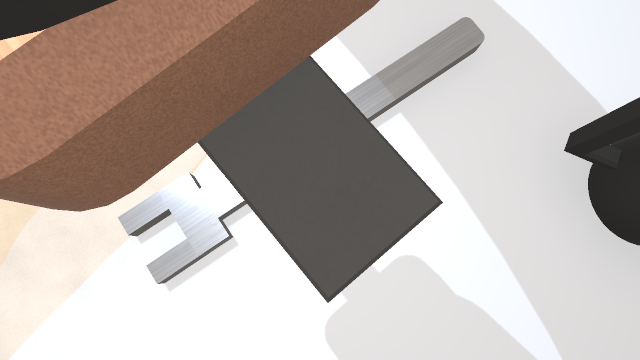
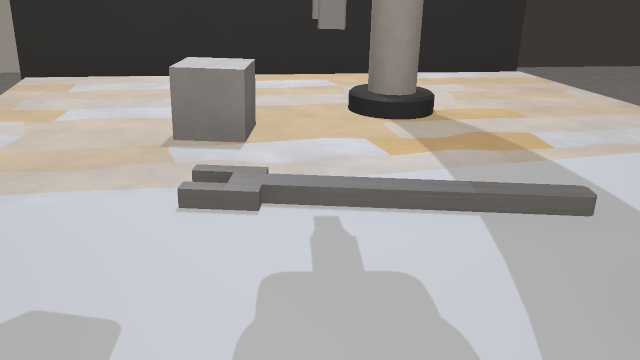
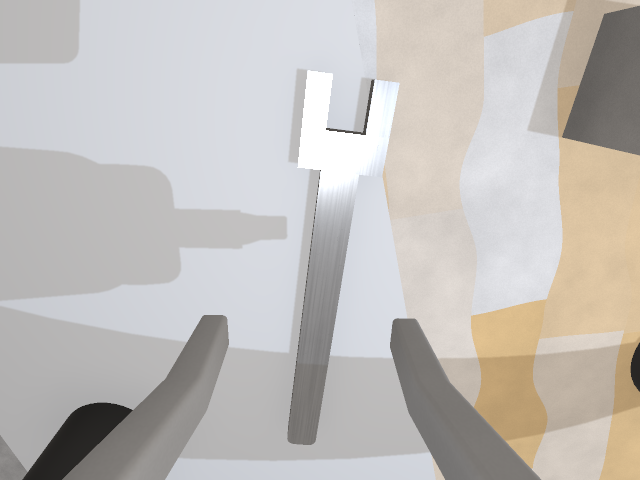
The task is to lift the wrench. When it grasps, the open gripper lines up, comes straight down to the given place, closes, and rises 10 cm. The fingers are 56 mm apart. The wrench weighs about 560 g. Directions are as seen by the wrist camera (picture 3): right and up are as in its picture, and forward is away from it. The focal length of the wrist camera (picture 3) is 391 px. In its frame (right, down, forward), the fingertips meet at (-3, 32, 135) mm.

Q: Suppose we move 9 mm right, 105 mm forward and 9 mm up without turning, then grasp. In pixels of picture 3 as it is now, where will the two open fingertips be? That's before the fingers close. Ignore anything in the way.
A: (282, 276) and (374, 278)

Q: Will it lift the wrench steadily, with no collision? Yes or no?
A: Yes

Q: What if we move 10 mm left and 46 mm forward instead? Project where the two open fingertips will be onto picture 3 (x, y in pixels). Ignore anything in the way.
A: (229, 308) and (351, 310)

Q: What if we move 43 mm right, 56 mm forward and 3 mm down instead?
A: (344, 310) and (459, 312)
